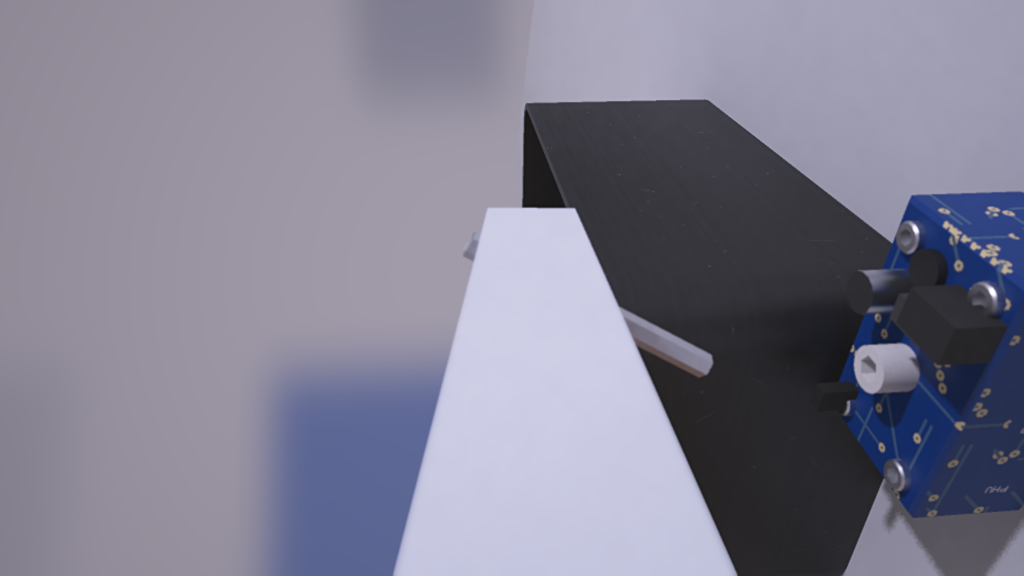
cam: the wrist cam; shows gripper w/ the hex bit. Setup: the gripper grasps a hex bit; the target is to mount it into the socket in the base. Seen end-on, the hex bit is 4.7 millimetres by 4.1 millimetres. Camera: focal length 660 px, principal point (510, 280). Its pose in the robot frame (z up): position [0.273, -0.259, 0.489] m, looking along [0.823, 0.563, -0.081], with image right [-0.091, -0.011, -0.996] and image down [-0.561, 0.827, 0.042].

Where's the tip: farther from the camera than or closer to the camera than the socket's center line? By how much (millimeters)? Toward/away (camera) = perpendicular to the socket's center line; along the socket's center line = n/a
3 mm farther
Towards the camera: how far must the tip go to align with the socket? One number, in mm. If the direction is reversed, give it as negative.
3
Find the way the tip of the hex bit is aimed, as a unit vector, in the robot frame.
[-0.22, 0.44, -0.87]
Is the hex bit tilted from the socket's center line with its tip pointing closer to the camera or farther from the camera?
Farther
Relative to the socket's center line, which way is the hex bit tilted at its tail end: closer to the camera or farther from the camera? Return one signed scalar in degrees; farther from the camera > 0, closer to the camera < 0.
-10
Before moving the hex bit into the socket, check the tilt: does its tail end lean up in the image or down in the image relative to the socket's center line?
Up
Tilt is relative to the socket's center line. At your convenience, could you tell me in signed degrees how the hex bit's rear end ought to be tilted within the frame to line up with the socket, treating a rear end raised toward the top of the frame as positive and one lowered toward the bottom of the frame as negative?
-28°
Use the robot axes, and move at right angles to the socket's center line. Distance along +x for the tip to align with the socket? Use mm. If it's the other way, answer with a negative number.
-3
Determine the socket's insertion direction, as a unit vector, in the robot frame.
[0.00, 0.00, -1.00]
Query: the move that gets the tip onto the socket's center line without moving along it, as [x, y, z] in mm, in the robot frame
[-3.2, -0.2, 0.0]
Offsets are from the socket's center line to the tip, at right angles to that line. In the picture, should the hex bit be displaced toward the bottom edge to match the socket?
Yes
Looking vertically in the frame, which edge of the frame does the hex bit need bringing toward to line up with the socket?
The bottom edge
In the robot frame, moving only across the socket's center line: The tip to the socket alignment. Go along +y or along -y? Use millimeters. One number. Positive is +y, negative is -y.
0
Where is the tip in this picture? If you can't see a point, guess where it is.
(706, 366)
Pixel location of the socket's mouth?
(868, 369)
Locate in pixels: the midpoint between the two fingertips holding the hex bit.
(529, 253)
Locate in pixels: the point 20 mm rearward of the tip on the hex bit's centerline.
(612, 318)
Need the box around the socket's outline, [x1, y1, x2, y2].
[861, 356, 876, 382]
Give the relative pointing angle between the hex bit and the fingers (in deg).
99
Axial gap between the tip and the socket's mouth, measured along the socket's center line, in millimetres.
29 mm
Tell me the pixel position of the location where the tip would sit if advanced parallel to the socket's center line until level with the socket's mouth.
(858, 358)
